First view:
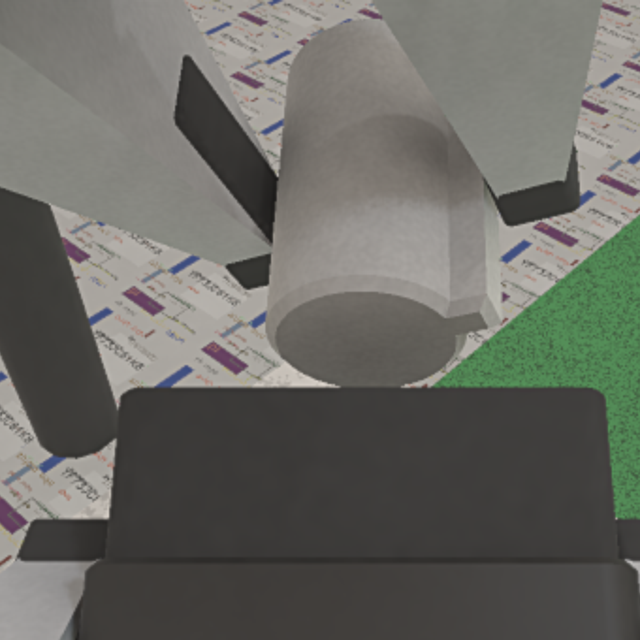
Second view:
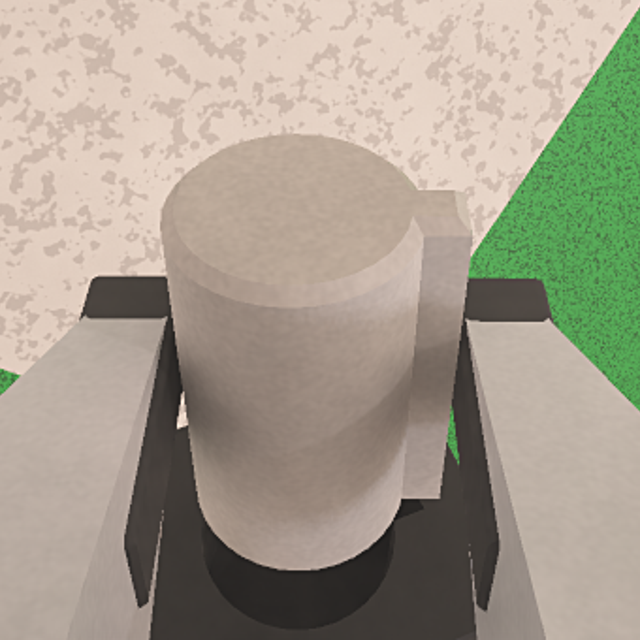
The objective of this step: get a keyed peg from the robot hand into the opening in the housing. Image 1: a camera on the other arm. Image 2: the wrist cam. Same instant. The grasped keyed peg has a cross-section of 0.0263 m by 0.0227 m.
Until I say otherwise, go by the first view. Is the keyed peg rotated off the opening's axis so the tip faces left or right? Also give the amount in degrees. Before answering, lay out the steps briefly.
Tip at (365, 344)
30 mm back along its center line: (372, 141)
If it were straight, that would be at (366, 119)
The difference has a component of 6.2 px right
At about 8.08 px/mm, that's 6.2 / 8.08 = 0.8 mm
Its back end leans asin(0.8 / 30) = 2° that way, so its tip points left
Final answer: left, 2°

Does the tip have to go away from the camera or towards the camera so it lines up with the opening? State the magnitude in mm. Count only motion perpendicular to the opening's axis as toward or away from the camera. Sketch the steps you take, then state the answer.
The first view: tip at (365, 344), opening at (364, 450)
The second view: tip at (300, 480), opening at (298, 529)
Let g be the gap along the axis, d the offset away from the first view's camera, and s the offset to the right in the first view
s ≈ 0.1 mm
In the first view it looks 11.9 mm out along the axis: 0.95 g - 0.32 d = 11.9
In the second view it looks 5.1 mm out along the axis: 0.42 g + 0.84 d + 0.35 s = 5.1
Solving: g = 12.5 mm, d = -0.2 mm
Final answer: away, 0.2 mm

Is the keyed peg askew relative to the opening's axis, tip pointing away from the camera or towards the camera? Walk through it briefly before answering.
Tip at (365, 344)
30 mm back along its center line: (372, 141)
If it were straight, that would be at (366, 119)
The difference has a component of 19.8 px away from the camera
At about 5.17 px/mm, that's 19.8 / 5.17 = 3.8 mm
Its back end leans asin(3.8 / 30) = 7° that way, so its tip points towards the camera
Final answer: towards

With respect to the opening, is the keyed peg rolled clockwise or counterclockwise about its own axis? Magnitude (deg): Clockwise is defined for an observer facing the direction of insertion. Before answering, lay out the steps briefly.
Across its tip, its midline runs from (271, 363) to (468, 323)
Matched to the opening, that would run from (259, 342) to (472, 346)
So it's rolled about 23° clockwise
Final answer: clockwise, 23°
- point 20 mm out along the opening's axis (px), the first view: (365, 285)
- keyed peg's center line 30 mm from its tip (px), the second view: (295, 283)
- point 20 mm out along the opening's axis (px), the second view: (299, 444)
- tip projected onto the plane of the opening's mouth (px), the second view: (299, 530)
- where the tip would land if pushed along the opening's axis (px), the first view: (365, 450)

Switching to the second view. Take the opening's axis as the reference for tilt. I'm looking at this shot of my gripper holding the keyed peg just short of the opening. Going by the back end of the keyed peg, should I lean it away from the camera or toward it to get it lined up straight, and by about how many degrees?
Toward the camera, 7°

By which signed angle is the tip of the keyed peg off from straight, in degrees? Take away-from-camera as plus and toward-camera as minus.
-7°
